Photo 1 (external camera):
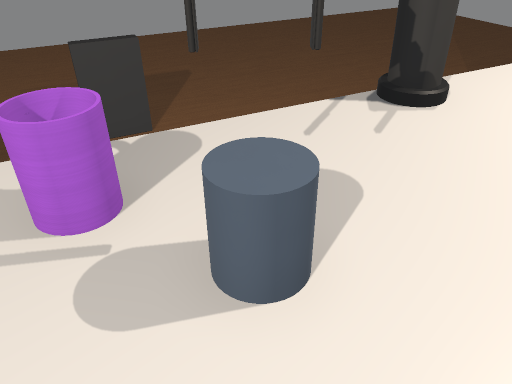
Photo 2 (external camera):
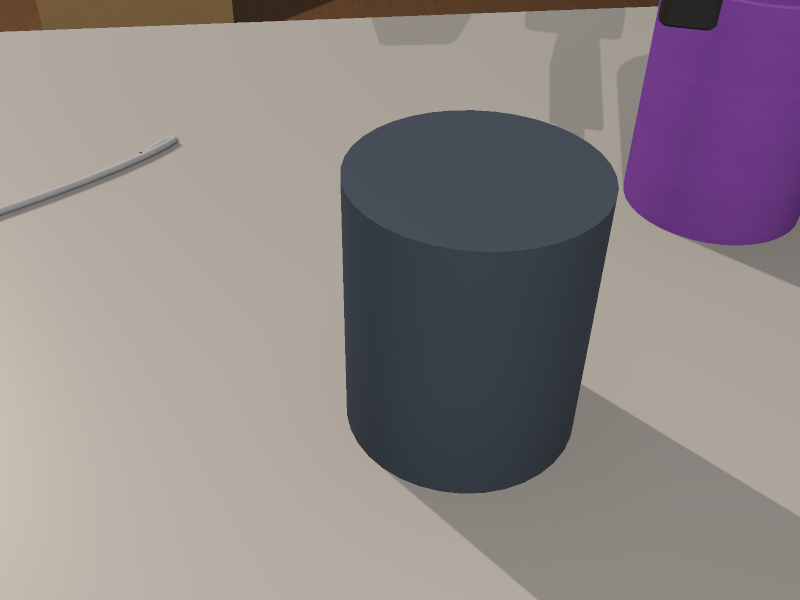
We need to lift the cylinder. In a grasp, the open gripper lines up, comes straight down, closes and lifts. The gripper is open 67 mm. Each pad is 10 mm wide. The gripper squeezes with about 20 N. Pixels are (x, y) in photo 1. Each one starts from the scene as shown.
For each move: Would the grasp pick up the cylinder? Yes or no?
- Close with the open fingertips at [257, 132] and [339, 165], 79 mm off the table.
No
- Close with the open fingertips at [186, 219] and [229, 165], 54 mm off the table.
No
